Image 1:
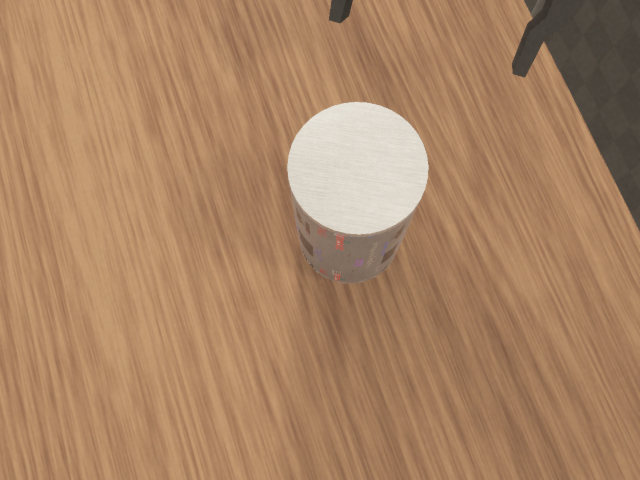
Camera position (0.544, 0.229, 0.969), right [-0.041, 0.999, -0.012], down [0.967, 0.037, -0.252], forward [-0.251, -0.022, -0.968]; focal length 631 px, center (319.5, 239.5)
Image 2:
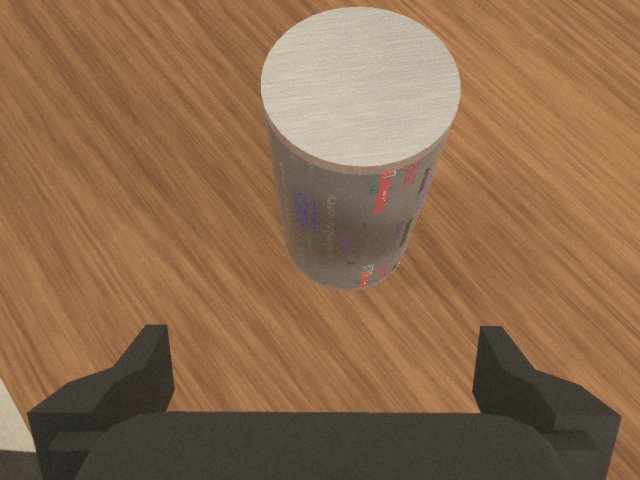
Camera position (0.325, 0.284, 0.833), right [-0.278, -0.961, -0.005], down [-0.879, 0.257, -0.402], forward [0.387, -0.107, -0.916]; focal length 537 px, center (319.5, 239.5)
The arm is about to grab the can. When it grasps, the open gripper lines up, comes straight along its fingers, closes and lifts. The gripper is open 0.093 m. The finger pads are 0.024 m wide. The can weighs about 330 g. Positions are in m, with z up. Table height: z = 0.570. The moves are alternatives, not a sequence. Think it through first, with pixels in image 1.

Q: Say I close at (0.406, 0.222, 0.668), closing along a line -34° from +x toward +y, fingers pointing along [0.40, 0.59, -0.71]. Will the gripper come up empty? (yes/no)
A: Open fingertips: (269, 196) and (376, 62)
Their height above the table: 0.098 m
Way in: clear.
The fingers overlap it by 0.015 m from their tips.
They meet a corner or a slope.
That's too steep for friction to hold.
Answer: yes

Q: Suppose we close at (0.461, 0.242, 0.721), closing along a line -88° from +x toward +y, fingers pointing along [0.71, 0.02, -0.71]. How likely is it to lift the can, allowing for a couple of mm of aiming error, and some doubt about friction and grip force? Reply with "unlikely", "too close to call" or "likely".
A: Open fingertips: (256, 197) and (481, 199)
Their height above the table: 0.151 m
Way in: clear.
Between the pads: nothing. They close 0.029 m to the side of it.
Answer: unlikely
